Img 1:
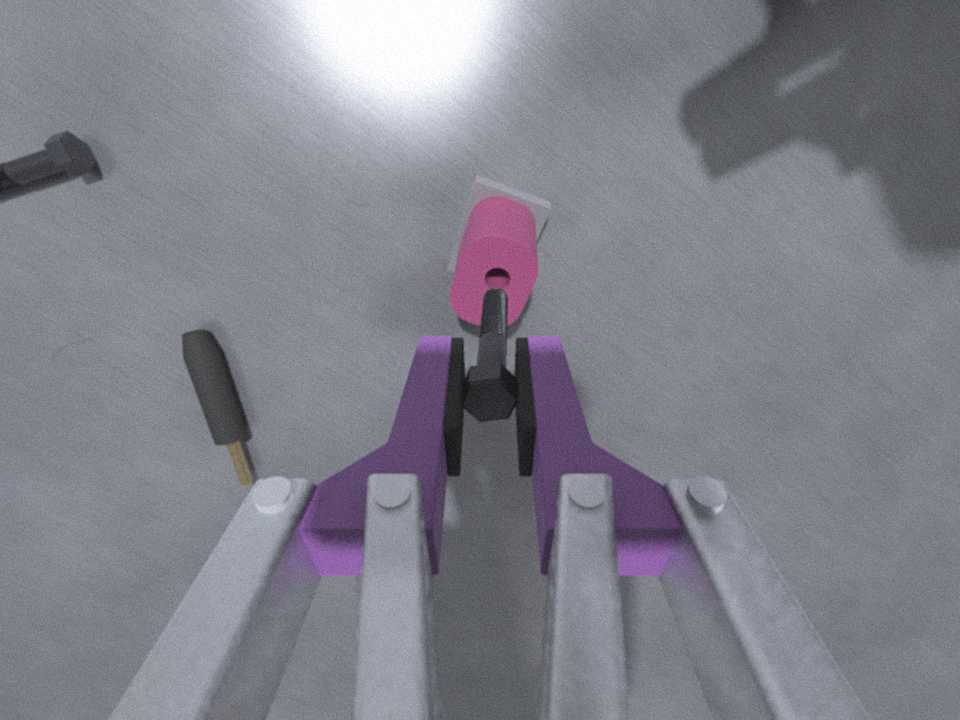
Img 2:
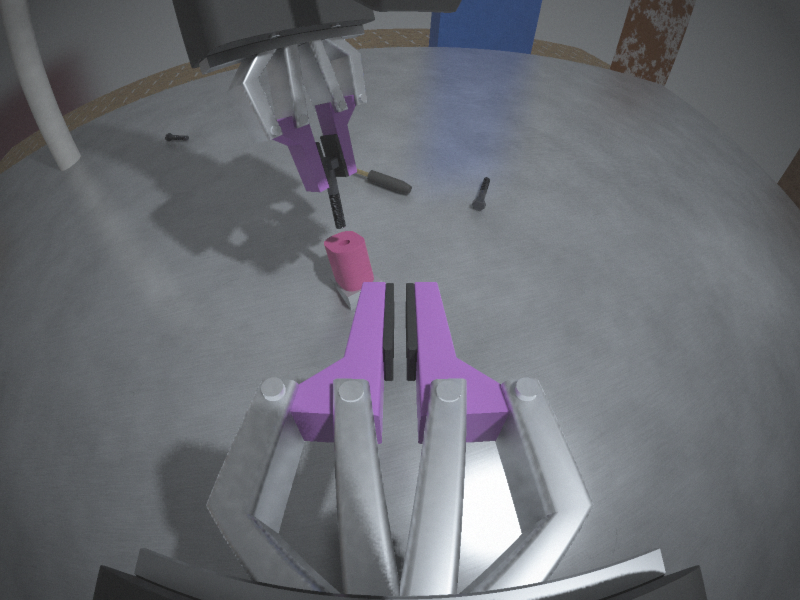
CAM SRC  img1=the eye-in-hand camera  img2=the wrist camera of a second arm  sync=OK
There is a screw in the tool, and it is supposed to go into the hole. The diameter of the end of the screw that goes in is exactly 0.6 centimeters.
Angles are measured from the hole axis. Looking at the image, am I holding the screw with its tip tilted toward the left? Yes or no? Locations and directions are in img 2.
Yes
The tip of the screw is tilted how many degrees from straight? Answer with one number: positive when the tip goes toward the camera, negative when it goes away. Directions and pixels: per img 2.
-5°
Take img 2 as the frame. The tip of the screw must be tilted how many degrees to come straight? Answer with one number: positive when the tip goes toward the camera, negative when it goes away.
+5°
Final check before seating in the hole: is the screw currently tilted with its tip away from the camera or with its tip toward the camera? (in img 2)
It is tilted with its tip 5° away from the camera.
